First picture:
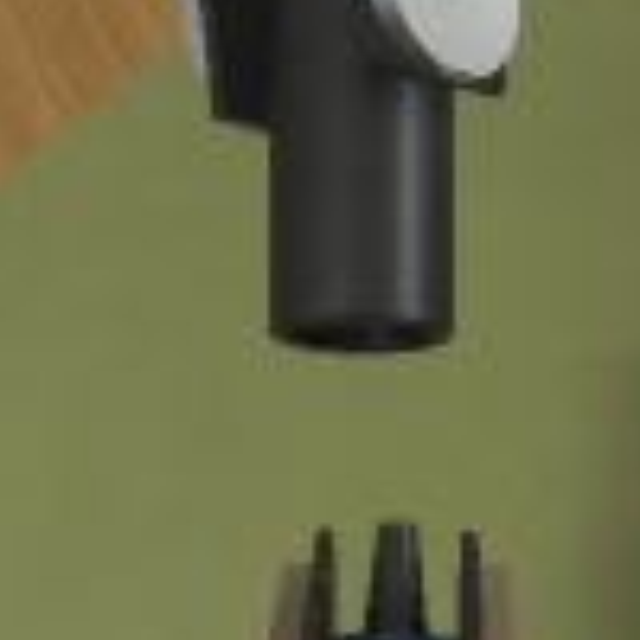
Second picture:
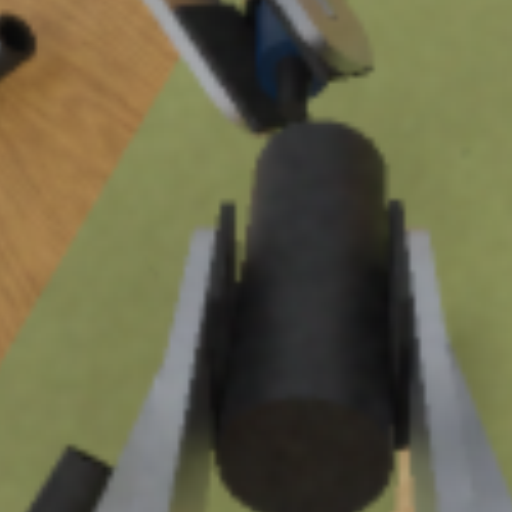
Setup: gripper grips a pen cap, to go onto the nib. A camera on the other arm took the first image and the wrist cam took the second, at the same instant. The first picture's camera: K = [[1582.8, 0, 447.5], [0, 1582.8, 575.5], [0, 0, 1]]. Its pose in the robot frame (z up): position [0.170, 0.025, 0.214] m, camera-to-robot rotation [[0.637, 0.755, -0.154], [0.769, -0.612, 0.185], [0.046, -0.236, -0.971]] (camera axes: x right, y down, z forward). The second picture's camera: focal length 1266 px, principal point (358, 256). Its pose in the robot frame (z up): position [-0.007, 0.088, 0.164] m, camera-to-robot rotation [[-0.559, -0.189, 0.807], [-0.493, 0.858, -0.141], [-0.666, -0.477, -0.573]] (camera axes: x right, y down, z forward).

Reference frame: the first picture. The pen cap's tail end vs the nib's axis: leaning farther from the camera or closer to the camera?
Closer

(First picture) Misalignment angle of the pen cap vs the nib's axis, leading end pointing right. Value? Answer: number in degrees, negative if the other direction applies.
1

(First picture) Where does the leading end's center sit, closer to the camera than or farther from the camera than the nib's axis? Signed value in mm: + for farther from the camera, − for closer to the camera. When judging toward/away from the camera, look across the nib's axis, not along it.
2

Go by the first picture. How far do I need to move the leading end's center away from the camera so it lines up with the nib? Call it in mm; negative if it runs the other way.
-2

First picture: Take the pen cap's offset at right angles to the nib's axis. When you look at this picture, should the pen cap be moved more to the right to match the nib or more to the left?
right

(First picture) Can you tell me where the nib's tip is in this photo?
(397, 524)

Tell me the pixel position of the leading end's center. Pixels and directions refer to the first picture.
(361, 337)

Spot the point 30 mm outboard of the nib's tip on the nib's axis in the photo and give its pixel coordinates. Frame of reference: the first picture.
(402, 194)

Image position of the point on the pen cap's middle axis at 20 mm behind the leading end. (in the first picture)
(361, 118)

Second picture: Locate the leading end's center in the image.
(320, 176)

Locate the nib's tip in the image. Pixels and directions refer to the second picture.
(292, 110)

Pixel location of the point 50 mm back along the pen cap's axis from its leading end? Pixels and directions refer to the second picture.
(304, 460)

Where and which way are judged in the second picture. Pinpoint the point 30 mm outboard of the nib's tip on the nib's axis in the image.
(290, 247)

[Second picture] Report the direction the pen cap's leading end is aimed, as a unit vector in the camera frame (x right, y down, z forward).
[0.01, -0.59, 0.81]

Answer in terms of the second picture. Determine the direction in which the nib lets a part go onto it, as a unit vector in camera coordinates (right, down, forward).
[-0.03, -0.63, 0.77]

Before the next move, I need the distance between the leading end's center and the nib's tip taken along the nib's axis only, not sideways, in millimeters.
17 mm

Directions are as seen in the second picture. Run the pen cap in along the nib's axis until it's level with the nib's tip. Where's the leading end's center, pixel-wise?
(319, 102)

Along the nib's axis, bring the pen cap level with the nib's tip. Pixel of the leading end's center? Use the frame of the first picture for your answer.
(357, 526)
